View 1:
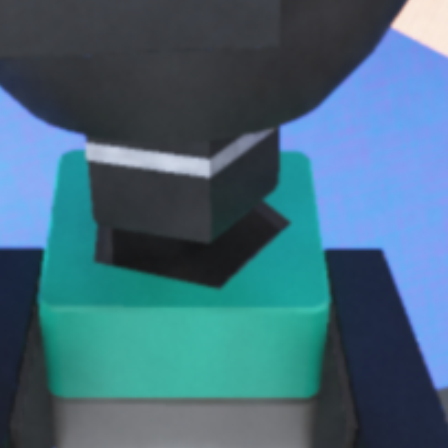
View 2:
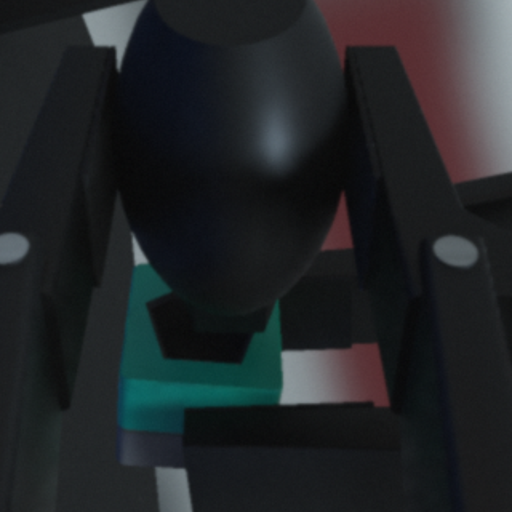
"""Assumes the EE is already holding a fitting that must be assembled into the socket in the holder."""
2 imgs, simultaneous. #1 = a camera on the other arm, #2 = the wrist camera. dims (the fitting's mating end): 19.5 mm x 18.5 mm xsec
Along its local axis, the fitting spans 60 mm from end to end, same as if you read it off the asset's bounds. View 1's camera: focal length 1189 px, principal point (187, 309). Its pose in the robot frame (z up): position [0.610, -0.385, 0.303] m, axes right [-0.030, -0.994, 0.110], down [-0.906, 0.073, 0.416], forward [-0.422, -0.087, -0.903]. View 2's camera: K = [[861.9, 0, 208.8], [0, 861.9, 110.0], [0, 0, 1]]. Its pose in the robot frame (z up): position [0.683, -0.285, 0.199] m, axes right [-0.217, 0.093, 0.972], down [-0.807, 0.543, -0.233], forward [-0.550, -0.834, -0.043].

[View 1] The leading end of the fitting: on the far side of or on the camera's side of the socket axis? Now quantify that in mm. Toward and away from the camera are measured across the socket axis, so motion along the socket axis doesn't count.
Camera's side, 4.1 mm
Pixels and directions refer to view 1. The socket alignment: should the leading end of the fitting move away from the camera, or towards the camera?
Away
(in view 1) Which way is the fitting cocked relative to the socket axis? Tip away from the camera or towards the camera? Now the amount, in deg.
Towards, 6 deg
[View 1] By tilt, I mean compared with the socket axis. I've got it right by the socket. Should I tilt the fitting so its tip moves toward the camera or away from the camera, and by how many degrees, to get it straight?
Tip away from the camera, 6°
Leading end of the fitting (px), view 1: (178, 193)
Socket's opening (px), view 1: (184, 222)
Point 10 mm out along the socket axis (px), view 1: (184, 145)
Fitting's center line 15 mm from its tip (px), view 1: (173, 57)
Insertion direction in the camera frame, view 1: [0.00, 0.74, 0.67]
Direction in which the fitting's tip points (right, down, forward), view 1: [0.03, 0.80, 0.60]
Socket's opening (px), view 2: (203, 321)
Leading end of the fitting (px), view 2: (229, 298)
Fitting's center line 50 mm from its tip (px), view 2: (230, 57)
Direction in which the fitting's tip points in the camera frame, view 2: [0.01, 0.83, 0.56]
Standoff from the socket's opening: 7.0 mm
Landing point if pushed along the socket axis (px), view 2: (226, 325)
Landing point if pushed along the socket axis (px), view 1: (178, 246)
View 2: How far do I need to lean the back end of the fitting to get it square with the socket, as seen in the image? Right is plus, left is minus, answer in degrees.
5°
